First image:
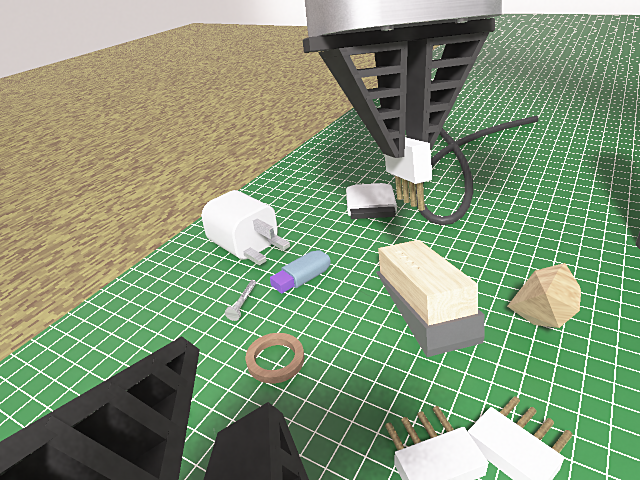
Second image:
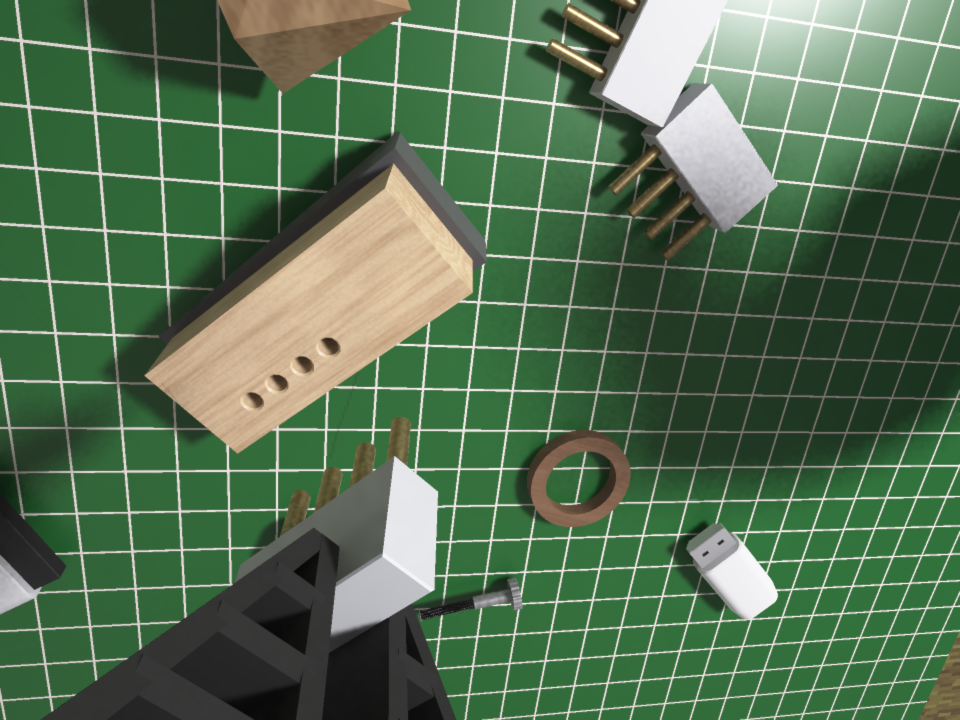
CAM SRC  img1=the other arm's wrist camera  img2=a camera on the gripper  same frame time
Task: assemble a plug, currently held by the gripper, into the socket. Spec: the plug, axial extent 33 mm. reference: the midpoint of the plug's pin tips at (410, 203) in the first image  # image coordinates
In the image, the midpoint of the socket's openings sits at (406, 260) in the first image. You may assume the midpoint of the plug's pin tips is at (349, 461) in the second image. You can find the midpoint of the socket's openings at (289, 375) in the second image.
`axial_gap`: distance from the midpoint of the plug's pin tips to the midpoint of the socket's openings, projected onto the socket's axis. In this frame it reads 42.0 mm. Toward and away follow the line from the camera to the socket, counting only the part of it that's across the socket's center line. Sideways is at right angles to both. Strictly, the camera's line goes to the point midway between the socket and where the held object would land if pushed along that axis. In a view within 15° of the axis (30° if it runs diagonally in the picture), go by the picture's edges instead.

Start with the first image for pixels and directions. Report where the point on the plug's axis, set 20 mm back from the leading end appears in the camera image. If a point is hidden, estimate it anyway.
(407, 166)
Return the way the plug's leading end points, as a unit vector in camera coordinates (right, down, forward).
[0.15, 0.92, 0.35]
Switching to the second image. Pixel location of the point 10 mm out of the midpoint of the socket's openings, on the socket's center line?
(278, 400)
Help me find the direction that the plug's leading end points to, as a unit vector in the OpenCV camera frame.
[-0.02, -0.54, 0.84]
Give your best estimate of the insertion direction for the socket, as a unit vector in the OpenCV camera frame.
[-0.01, -0.52, 0.85]
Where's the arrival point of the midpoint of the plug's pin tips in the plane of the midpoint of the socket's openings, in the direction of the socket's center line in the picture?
(378, 338)
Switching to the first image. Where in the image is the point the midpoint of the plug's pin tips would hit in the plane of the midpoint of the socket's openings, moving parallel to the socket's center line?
(414, 276)
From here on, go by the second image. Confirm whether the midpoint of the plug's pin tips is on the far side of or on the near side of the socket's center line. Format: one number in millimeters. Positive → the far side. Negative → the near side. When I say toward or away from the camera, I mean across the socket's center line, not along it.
-16.4
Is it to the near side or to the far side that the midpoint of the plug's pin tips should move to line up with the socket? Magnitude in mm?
16.4 mm to the far side
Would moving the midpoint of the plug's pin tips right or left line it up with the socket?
Left
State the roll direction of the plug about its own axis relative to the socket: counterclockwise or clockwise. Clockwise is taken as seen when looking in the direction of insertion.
Counterclockwise
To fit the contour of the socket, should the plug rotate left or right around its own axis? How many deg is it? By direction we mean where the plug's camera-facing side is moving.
3.5 deg right
